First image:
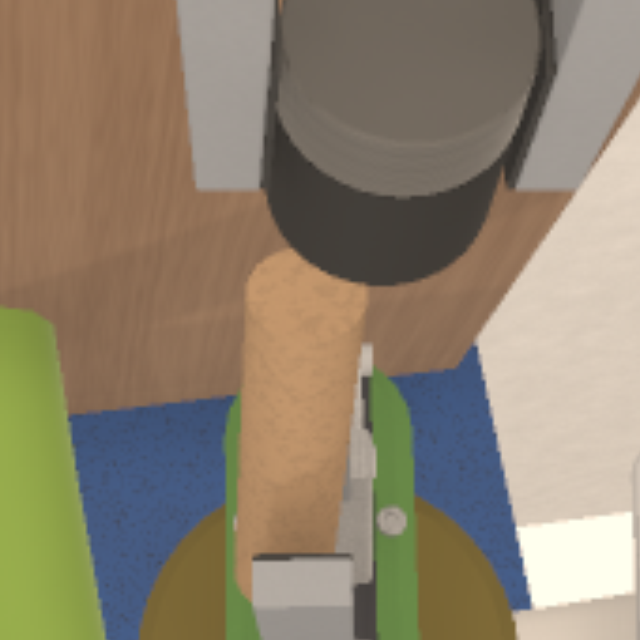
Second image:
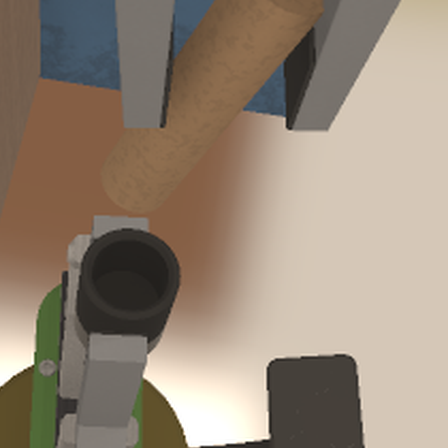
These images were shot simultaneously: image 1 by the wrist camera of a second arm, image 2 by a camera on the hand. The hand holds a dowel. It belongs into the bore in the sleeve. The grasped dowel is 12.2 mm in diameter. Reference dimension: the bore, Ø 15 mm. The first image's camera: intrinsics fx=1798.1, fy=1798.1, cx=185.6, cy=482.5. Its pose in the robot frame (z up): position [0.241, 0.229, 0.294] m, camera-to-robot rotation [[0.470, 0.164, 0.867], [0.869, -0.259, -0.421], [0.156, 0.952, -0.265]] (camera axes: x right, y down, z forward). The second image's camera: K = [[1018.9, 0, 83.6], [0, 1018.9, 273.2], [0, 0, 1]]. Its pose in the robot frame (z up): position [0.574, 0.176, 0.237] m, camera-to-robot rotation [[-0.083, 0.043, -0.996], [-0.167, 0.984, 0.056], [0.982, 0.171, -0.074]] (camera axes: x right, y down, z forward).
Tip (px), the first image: (306, 293)
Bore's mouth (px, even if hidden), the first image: (377, 185)
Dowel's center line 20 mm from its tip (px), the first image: (296, 411)
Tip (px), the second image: (134, 180)
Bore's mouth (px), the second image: (130, 272)
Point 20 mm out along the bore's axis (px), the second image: (143, 222)
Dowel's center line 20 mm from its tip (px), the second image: (182, 118)
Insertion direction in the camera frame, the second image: [-0.06, 0.43, 0.90]
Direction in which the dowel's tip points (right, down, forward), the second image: [-0.32, 0.40, 0.86]
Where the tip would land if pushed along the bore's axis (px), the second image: (119, 251)
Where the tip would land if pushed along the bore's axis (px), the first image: (326, 162)

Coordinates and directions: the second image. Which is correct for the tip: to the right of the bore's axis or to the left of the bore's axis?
Left

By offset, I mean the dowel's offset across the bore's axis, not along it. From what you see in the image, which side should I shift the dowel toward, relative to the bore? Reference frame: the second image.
The right

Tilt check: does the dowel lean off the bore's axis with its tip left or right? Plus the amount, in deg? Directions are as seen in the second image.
Left, 15°

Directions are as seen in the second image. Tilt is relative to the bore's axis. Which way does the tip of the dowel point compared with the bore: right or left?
Left

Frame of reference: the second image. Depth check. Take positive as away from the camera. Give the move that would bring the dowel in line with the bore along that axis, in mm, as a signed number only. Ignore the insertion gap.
-3.8
